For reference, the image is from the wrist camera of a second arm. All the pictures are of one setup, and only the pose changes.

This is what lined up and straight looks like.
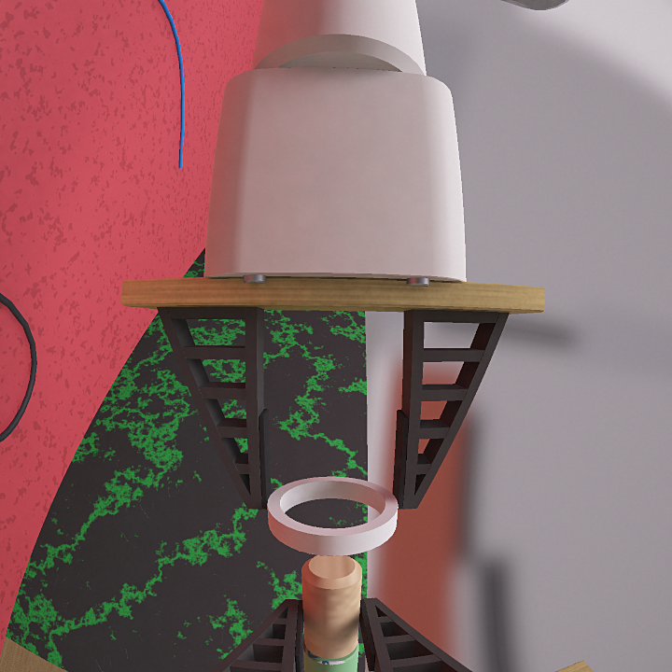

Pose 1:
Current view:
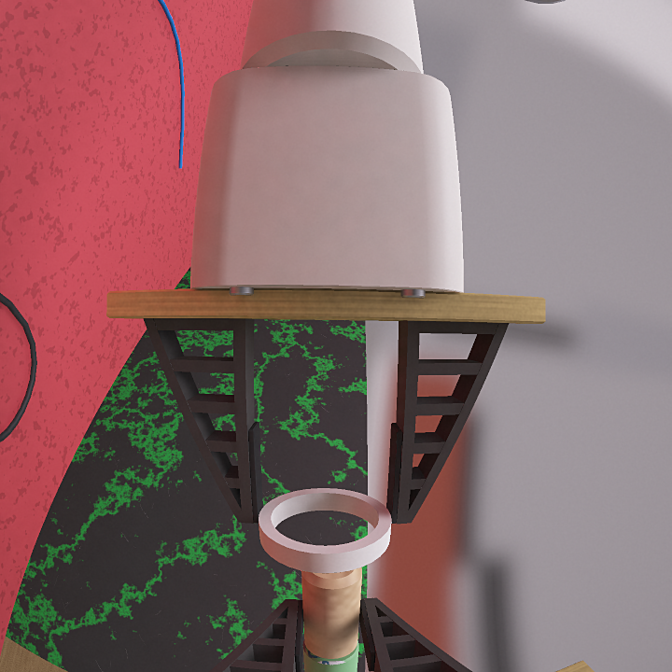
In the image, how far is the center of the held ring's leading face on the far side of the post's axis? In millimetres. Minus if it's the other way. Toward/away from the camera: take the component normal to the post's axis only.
-2.7
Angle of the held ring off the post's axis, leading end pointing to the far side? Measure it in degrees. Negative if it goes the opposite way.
0.6
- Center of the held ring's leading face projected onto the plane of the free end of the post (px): [324, 570]

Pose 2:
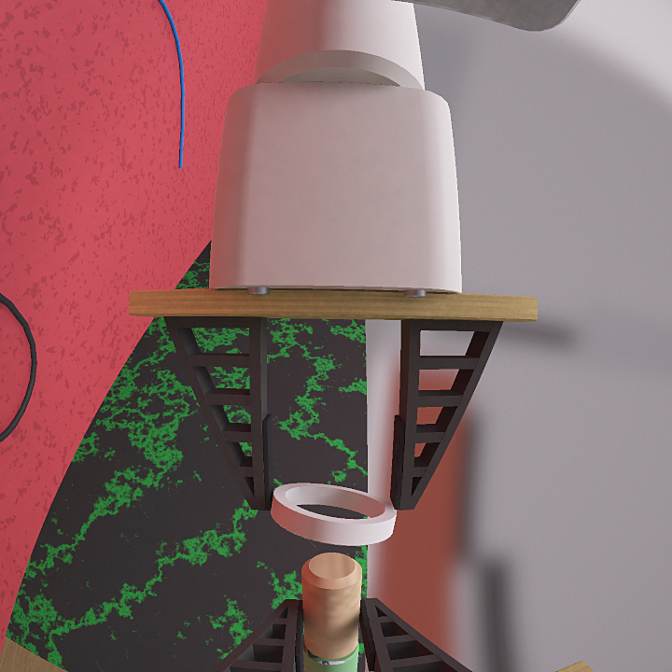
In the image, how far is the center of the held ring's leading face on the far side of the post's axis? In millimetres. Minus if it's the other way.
2.8
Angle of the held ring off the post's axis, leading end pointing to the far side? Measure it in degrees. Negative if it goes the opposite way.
-10.2
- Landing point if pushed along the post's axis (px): [331, 559]

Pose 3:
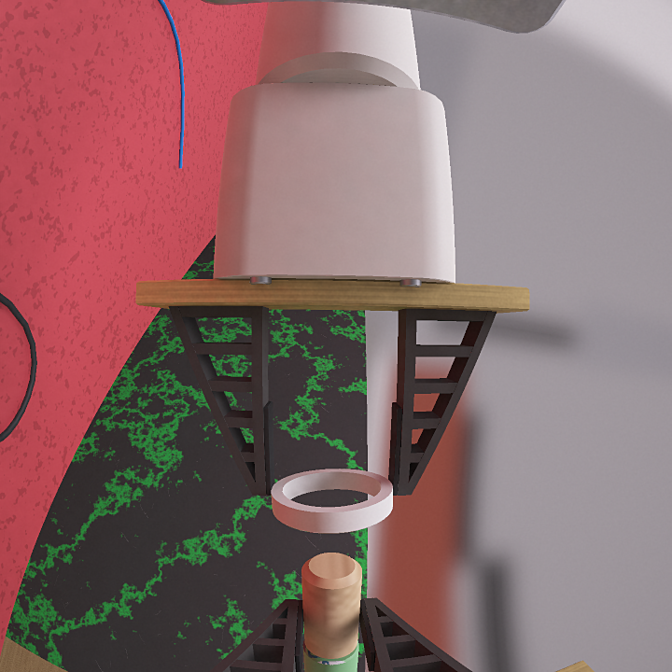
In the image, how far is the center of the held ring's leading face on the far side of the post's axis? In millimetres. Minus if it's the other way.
6.7
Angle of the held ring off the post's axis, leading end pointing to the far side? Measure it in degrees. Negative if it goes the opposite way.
-4.0
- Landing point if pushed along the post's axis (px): [332, 551]

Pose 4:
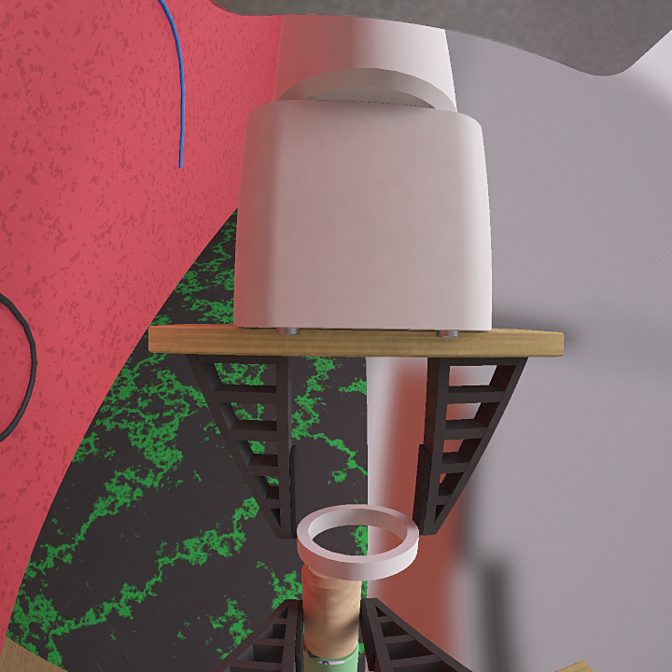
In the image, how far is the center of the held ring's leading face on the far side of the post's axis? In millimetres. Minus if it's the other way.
2.7
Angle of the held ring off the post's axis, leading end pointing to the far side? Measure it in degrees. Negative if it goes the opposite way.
-2.1
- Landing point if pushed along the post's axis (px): [356, 560]

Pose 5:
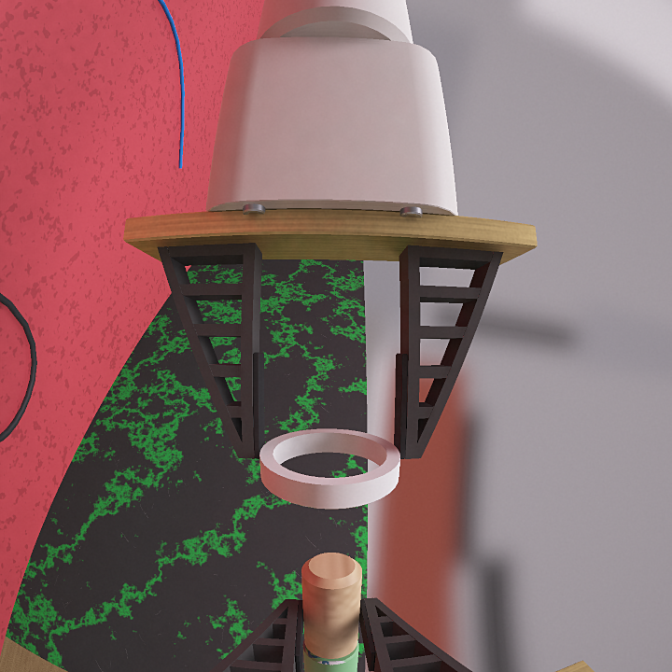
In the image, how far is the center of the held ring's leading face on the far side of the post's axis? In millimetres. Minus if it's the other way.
-2.2
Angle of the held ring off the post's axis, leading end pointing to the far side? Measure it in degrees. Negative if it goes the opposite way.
3.7
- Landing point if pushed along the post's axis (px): [328, 569]

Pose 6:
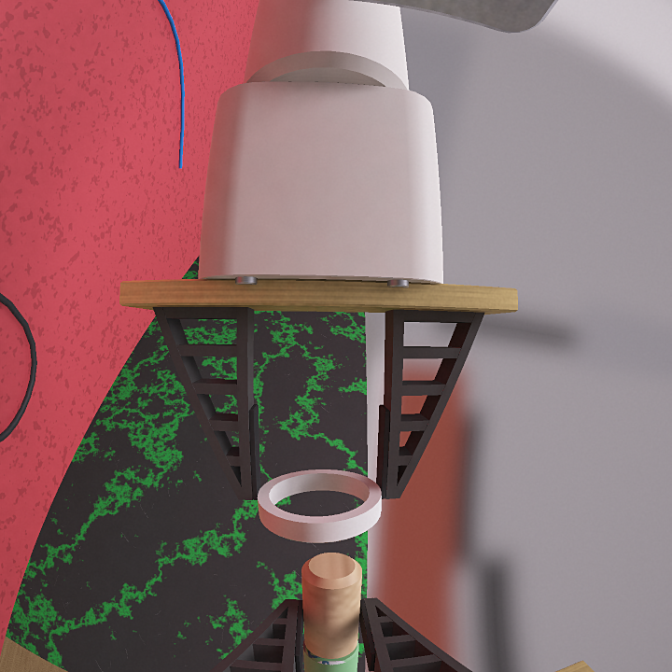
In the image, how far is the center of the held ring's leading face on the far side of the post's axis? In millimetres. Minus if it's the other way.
5.1
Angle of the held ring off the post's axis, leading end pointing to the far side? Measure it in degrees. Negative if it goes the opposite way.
0.0
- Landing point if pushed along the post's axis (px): [320, 554]

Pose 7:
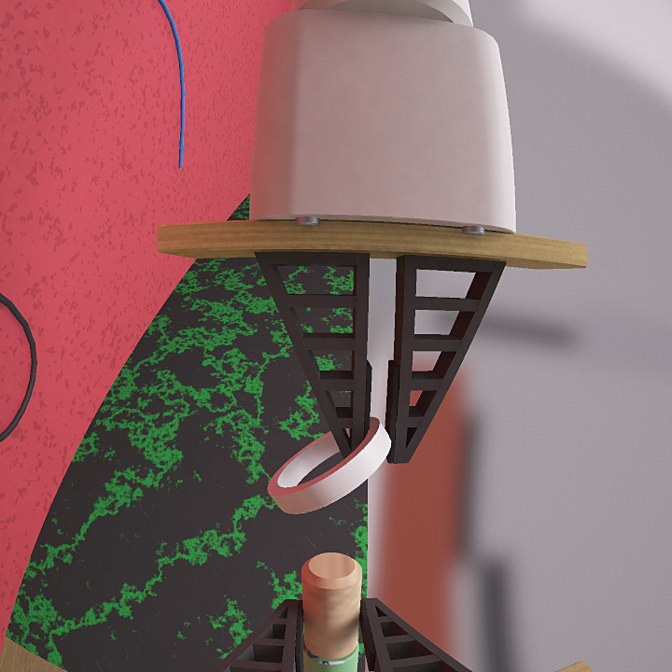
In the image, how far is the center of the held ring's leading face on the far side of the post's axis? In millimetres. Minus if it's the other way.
1.9
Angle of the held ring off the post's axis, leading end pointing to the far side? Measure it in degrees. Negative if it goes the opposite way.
0.5
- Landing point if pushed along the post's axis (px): [333, 561]
